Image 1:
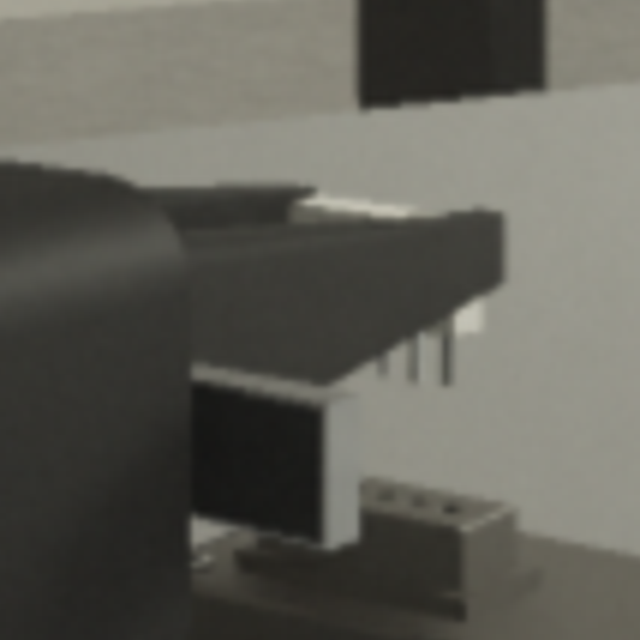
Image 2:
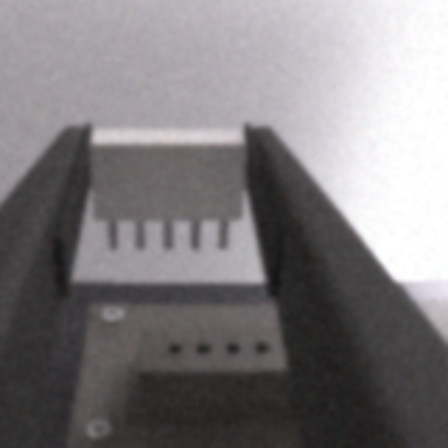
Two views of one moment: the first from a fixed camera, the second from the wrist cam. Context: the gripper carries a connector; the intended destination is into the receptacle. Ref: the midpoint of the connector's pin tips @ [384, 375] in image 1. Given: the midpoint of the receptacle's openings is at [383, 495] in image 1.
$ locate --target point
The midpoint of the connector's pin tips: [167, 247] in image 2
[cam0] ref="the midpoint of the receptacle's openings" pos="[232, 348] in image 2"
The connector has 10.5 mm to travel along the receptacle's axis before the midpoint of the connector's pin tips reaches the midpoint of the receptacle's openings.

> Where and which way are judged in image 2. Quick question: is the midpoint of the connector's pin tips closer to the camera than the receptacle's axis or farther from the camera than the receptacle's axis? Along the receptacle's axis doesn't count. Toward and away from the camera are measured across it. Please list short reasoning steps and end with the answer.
Image 2: lower end at [167, 247], receptacle at [232, 348]
Image 1: lower end at [384, 375], receptacle at [383, 495]
Let g be the gap along the axis, d the offset away from image 2's camera, and s the offset to the right in image 2
s ≈ -12.1 mm
In image 2 it looks 17.8 mm out along the axis: 0.74 g + 0.67 d + 0.04 s = 17.8
In image 1 it looks 15.8 mm out along the axis: 0.96 g + 0.23 d - 0.18 s = 15.8
Solving: g = 10.4 mm, d = 15.8 mm
Answer: farther
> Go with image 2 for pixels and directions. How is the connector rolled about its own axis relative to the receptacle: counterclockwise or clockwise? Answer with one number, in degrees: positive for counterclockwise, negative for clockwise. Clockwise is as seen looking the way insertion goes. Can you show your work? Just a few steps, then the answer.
Across its lower end, its midline runs from [107, 247] to [228, 247]
Matched to the receptacle, that would run from [108, 246] to [228, 247]
So it's rolled about 1° counterclockwise
Answer: 1
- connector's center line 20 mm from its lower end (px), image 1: [385, 226]
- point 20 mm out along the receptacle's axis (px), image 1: [380, 342]
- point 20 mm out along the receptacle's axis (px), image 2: [238, 254]
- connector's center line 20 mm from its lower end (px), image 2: [167, 148]
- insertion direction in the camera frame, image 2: [0.00, 0.90, 0.43]
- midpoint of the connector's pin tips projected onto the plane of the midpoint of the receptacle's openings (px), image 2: [168, 292]
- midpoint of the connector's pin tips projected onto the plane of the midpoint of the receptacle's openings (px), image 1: [385, 451]
